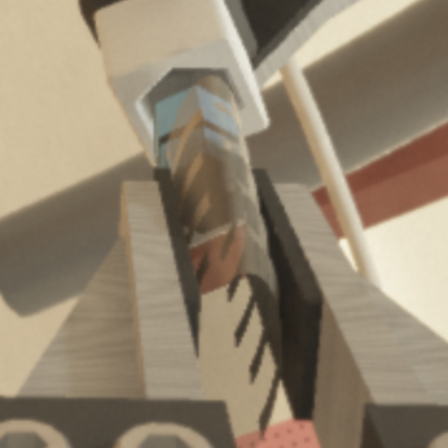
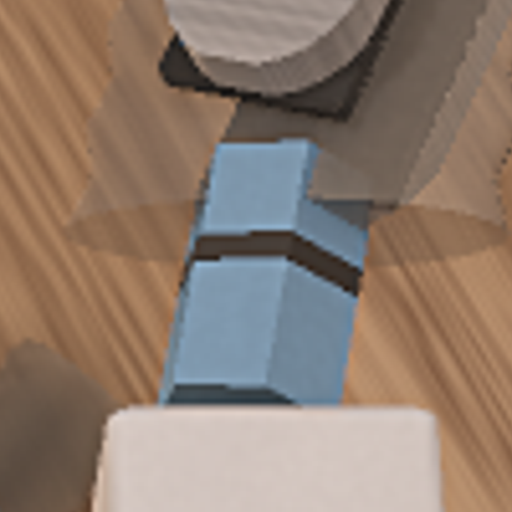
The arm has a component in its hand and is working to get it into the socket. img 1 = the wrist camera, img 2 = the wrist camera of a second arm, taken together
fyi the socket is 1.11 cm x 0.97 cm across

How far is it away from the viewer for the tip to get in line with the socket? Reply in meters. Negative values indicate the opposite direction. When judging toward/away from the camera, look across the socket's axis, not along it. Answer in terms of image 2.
0.000
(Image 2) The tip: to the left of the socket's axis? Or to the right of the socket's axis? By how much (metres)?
0.001 m left
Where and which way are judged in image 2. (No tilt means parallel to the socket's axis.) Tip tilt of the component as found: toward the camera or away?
As found, the tip is tilted 3° toward the camera.
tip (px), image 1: (192, 121)
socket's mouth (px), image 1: (190, 105)
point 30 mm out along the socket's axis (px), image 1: (248, 330)
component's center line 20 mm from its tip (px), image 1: (212, 238)
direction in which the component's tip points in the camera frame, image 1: [0.02, -0.50, 0.87]
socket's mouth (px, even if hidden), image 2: (257, 455)
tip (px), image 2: (244, 418)
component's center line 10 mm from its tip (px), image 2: (276, 240)
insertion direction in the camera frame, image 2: [0.00, 0.94, -0.35]
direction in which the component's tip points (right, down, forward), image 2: [-0.21, 0.91, -0.36]
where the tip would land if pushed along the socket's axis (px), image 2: (246, 457)
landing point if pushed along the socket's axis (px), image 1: (189, 109)
